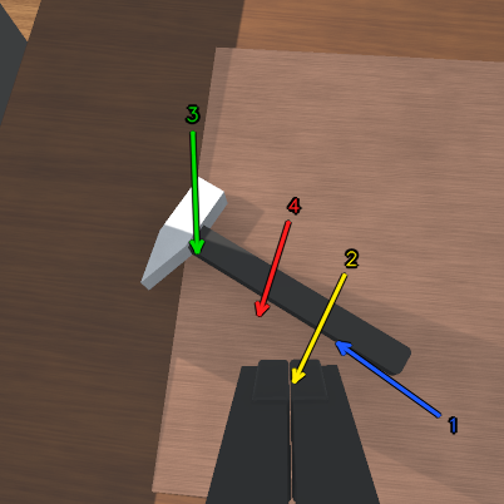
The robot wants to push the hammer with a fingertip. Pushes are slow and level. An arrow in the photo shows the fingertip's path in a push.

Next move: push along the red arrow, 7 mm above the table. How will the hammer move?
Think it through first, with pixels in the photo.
The push goes from [288, 222] to [259, 314].
In the photo, it goes mostly down.
The center of mass is at [198, 235].
The push's line passes right of the center of mass.
Pushing down, right of the center of mass, turns it clockwise.
Answer: It slides, and turns clockwise by about 35° (seen from above).
